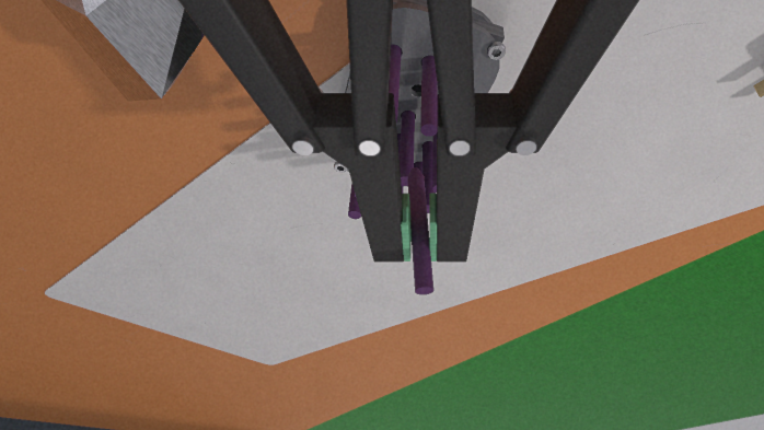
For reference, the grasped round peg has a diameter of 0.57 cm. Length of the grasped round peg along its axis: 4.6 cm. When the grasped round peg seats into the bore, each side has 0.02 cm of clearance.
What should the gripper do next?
Swing the grasped round peg's rear end 4.7° left and 2.8° closer to the camera, pivoting on its leading end. Move the grasped round peg 2.4 mm farther from the camera. Then push it straight in.
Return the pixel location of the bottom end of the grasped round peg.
(415, 169)
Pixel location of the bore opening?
(418, 91)
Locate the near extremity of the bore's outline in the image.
(418, 84)
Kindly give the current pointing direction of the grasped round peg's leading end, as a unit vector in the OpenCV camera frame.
[-0.08, -0.86, 0.50]
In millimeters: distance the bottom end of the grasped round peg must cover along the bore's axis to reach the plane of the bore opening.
43.9 mm
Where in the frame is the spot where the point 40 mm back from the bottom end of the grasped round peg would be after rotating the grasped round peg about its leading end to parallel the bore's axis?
(412, 270)
